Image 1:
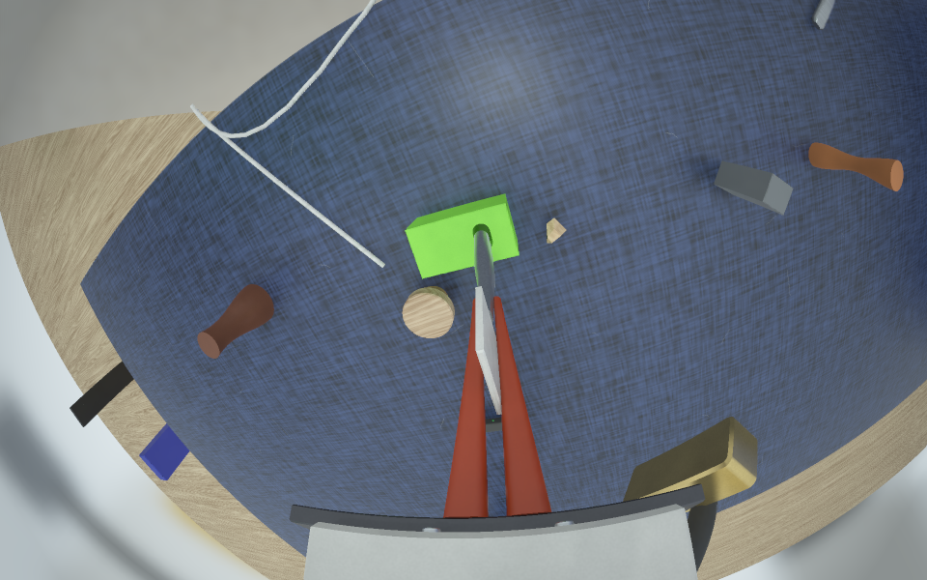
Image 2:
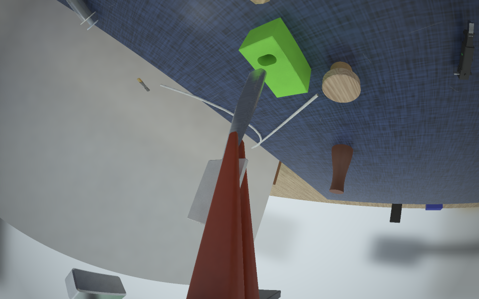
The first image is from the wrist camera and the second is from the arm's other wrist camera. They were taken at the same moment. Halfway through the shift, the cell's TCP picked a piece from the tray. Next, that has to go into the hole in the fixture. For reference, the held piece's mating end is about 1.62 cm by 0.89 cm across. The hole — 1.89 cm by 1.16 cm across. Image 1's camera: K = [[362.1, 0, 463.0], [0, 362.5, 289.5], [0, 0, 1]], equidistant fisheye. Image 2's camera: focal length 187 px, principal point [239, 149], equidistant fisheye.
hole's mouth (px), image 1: [482, 237]
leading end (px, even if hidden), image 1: [482, 240]
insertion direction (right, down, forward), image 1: [0.11, -0.42, 0.90]
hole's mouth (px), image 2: [266, 60]
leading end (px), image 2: [258, 71]
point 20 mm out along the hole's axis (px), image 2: [261, 74]
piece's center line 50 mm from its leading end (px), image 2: [243, 115]
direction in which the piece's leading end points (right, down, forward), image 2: [0.28, -0.85, 0.44]
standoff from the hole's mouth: 16.5 mm
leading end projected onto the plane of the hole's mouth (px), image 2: [263, 59]
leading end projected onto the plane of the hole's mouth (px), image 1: [484, 233]
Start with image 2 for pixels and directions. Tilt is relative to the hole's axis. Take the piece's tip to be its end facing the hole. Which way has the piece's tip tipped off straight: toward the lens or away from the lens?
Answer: Away from the lens, by 6°.
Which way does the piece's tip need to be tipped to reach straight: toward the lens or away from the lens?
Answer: Toward the lens, by 6°.
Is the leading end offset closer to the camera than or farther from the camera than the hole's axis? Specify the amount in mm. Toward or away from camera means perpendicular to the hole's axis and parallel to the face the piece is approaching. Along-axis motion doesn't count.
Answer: farther, 0.8 mm
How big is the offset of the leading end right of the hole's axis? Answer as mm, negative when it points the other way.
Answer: -2.8
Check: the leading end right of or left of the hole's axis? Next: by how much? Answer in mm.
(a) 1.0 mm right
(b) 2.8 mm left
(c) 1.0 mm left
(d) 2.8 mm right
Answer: b
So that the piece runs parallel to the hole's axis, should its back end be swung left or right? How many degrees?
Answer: left, 1°
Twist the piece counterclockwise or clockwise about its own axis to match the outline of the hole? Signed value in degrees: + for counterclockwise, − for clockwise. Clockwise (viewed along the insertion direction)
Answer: 1
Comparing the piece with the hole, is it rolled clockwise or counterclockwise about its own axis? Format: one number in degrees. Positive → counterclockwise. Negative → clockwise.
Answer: -1
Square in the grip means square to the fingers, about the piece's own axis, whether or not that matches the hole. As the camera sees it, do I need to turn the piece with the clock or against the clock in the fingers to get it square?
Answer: with
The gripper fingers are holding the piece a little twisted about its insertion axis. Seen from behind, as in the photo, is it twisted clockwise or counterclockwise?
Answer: Counterclockwise
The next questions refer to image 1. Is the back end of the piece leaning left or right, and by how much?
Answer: Right, 5°
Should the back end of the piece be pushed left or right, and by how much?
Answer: Left, 5°
